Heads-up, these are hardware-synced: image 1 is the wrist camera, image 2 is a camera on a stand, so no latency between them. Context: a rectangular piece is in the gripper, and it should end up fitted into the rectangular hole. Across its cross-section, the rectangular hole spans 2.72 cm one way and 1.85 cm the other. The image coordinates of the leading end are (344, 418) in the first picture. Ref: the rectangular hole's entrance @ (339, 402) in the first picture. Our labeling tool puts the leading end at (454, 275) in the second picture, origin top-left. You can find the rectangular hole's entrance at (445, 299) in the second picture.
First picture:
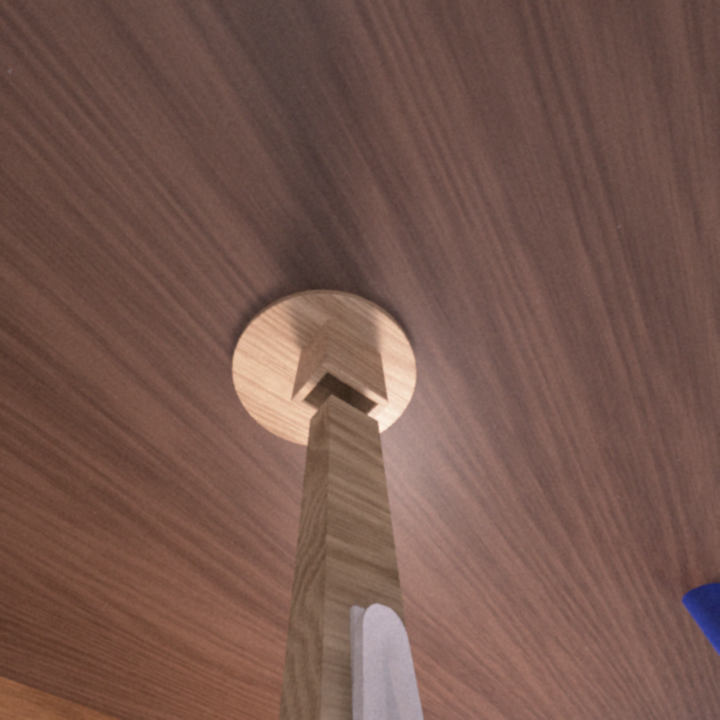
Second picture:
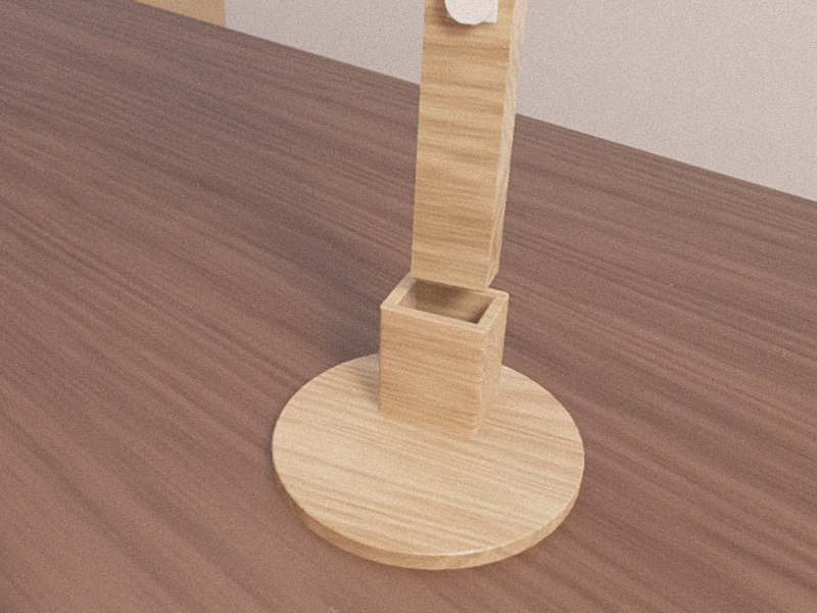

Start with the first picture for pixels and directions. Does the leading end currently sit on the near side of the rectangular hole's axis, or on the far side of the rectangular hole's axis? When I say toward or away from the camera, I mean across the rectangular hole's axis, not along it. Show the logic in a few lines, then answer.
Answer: The first picture: leading end at (344, 418), rectangular hole at (339, 402)
The second picture: leading end at (454, 275), rectangular hole at (445, 299)
Let g be the gap along the axis, d the offset away from the first picture's camera, and s the offset to the right in the first picture
s ≈ 2.1 mm
In the first picture it looks 6.9 mm out along the axis: 0.61 g + 0.79 d - 0.01 s = 6.9
In the second picture it looks 7.8 mm out along the axis: 0.86 g - 0.48 d + 0.16 s = 7.8
Solving: g = 9.5 mm, d = 1.4 mm
Final answer: Far side

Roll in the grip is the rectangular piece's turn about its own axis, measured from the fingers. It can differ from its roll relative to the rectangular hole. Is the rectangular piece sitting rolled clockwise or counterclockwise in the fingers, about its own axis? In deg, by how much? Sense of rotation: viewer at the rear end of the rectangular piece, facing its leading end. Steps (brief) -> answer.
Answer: Across its leading end, its midline runs from (322, 406) to (365, 430)
Square in the fingers, that would run from (322, 406) to (365, 430)
So it's rolled about 0°
Final answer: 0°

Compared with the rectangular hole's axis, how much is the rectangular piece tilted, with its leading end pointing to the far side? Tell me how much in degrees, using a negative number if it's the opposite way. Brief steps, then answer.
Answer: Leading end at (344, 418)
50 mm back along its center line: (345, 519)
If it were straight, that would be at (343, 521)
The difference has a component of 2.1 px to the near side
At about 2.02 px/mm, that's 2.1 / 2.02 = 1.0 mm
Its rear end leans asin(1.0 / 50) = 1° that way, so its leading end points to the far side
Final answer: +1

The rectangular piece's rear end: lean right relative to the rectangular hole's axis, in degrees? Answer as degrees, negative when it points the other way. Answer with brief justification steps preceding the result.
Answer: Leading end at (344, 418)
50 mm back along its center line: (345, 519)
If it were straight, that would be at (343, 521)
The difference has a component of 2.3 px right
At about 3.17 px/mm, that's 2.3 / 3.17 = 0.7 mm
Its rear end leans asin(0.7 / 50) = 1° that way, so its leading end points left
Final answer: +1

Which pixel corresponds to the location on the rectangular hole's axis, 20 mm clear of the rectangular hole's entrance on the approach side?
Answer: (339, 432)

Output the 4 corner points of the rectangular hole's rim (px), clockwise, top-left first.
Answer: (327, 373), (376, 404), (351, 429), (302, 400)

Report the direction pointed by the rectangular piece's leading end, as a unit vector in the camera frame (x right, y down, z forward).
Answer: [-0.05, -0.50, 0.86]

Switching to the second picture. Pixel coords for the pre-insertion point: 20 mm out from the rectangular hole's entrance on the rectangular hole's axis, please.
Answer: (449, 245)

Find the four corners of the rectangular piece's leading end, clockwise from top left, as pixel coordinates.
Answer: (428, 260), (494, 273), (482, 292), (414, 278)

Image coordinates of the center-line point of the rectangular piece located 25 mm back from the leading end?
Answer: (460, 203)

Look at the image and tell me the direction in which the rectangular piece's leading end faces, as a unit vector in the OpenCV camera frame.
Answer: [-0.04, 0.86, 0.50]

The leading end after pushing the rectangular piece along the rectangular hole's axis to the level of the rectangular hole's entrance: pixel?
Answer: (452, 301)

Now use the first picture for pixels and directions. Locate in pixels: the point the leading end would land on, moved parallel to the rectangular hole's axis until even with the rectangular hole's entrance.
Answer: (344, 405)

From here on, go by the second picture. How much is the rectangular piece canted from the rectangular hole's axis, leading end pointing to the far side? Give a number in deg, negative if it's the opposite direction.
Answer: -1

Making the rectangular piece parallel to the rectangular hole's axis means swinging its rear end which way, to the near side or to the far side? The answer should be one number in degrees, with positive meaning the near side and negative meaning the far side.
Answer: +1
